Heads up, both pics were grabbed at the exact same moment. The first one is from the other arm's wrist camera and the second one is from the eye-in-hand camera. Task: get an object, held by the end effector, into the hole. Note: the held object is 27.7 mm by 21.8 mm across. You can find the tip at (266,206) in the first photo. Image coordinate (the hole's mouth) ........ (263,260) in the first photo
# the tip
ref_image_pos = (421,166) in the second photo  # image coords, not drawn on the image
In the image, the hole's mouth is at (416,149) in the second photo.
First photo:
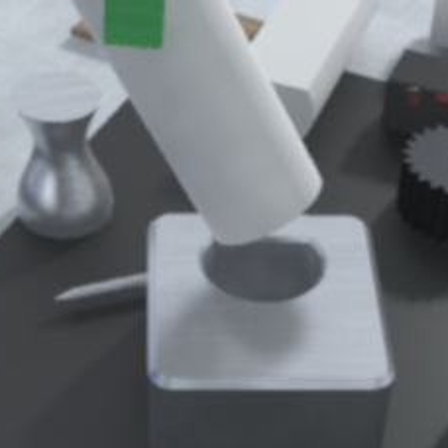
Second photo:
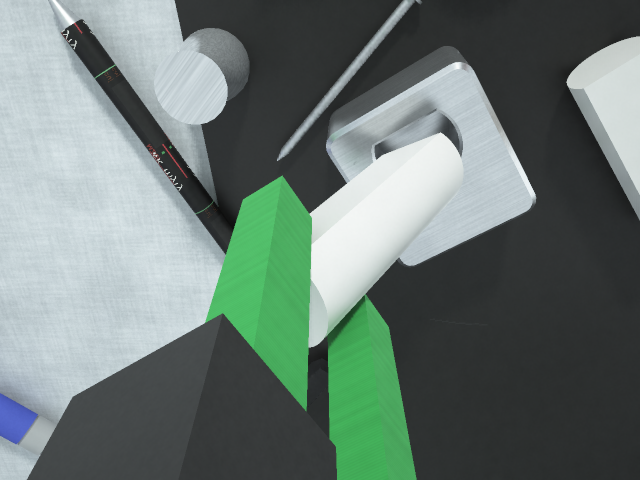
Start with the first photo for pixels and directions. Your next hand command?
Swing the object's tail end 30 deg to the right and 9 deg toward the viewer, pivoting on its tip. Then guide it straight in.
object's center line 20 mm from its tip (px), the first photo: (224,132)
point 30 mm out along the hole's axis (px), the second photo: (426,185)
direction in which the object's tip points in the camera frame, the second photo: [0.56, -0.49, 0.67]
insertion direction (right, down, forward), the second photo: [0.06, -0.48, 0.88]
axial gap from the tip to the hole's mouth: 16 mm
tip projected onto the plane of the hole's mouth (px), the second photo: (416,149)
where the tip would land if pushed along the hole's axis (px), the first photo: (263,260)

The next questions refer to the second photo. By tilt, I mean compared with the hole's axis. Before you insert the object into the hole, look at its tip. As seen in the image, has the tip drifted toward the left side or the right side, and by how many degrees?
The right side, 31 degrees

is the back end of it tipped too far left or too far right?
left
